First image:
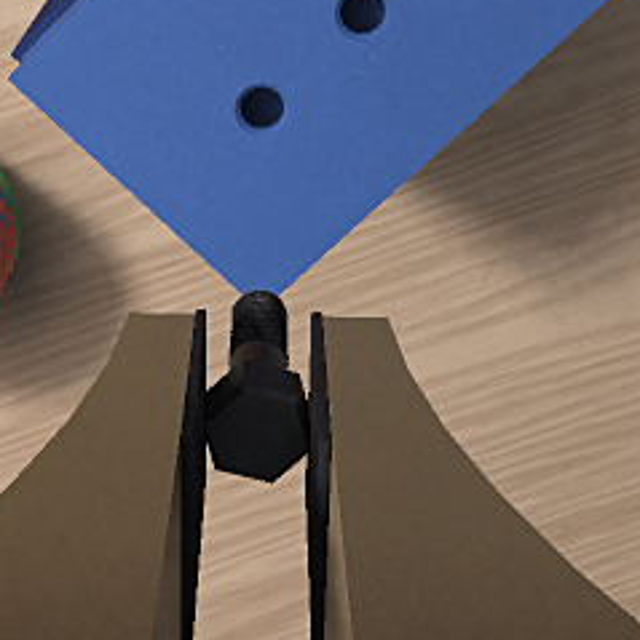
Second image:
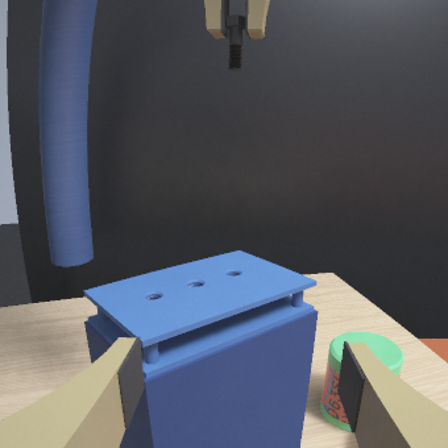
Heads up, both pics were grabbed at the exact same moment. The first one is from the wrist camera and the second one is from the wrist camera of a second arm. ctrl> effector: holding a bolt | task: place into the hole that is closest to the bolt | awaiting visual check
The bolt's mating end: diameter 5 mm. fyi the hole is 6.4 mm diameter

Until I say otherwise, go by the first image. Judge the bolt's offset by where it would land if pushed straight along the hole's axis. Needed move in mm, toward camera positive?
-6 mm
